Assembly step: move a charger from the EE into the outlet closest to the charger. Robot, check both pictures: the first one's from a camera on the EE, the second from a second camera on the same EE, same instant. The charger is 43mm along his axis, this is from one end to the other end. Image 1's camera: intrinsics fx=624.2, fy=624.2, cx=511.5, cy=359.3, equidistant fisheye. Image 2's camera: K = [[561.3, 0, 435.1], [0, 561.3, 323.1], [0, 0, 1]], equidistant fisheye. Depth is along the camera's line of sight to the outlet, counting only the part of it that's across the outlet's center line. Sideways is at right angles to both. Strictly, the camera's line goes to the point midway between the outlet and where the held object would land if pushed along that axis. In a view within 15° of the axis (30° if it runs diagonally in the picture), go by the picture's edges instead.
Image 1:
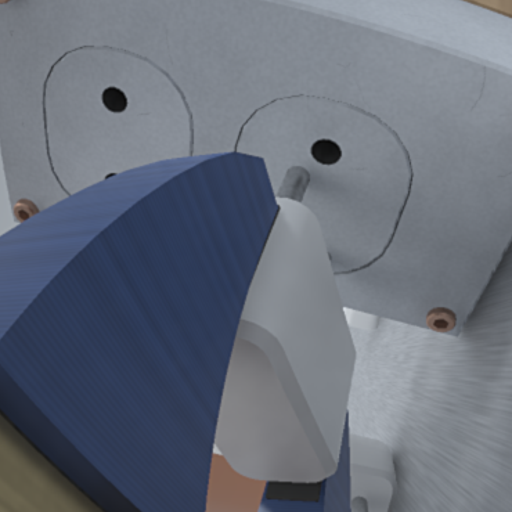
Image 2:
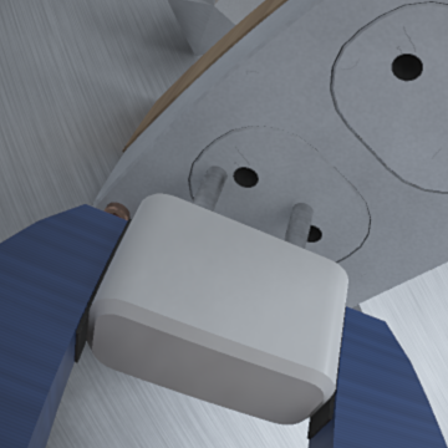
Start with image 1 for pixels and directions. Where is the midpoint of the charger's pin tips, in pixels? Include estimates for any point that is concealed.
x=310, y=216

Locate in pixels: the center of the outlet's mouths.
x=315, y=194

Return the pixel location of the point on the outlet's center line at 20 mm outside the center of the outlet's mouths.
x=287, y=274

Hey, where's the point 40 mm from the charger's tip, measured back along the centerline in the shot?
x=252, y=401

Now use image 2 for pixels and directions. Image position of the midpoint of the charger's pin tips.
x=260, y=191

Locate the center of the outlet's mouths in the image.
x=278, y=206

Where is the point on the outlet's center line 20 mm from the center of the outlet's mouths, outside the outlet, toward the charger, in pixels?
x=258, y=279

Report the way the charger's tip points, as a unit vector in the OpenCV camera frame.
[0.00, -0.79, 0.61]

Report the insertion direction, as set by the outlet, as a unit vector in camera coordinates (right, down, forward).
[0.00, -0.79, 0.61]

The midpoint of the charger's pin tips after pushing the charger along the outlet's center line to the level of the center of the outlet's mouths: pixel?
x=260, y=190

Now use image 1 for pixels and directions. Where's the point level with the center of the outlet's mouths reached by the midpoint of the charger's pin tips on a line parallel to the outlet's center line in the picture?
x=310, y=216

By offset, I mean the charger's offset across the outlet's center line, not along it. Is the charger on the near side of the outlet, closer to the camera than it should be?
No

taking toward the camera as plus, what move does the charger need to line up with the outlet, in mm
+5.2 mm

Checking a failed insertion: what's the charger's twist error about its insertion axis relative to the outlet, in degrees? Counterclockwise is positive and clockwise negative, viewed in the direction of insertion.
23°

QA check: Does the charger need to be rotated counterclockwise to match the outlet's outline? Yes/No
No

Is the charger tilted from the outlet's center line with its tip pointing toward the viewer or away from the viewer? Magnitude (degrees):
0°
